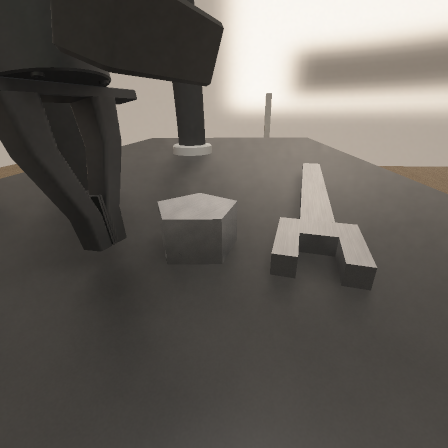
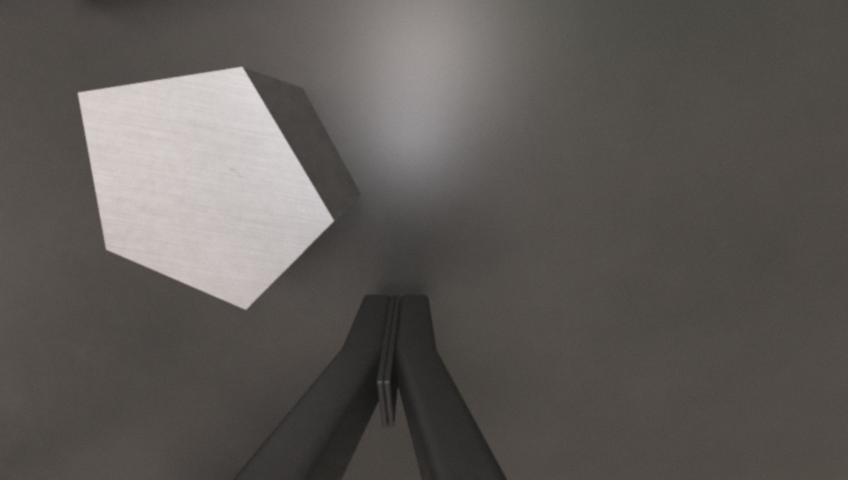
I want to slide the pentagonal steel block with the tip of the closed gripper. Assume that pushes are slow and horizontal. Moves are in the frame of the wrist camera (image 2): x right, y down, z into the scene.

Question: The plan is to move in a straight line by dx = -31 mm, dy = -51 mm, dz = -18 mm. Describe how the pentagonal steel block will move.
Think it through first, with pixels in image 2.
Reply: The push goes from [397, 315] to [276, 142].
In image 2, it goes mostly up.
The center of mass is at [242, 185]. Projected to the push's height, it's at [247, 184].
The push's line passes right of the center of mass.
Pushing up, right of the center of mass, turns it counterclockwise.
Answer: It slides, and turns counterclockwise by about 30° (seen from above).

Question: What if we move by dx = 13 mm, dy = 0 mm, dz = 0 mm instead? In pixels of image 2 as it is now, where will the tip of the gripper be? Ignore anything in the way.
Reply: [438, 315]
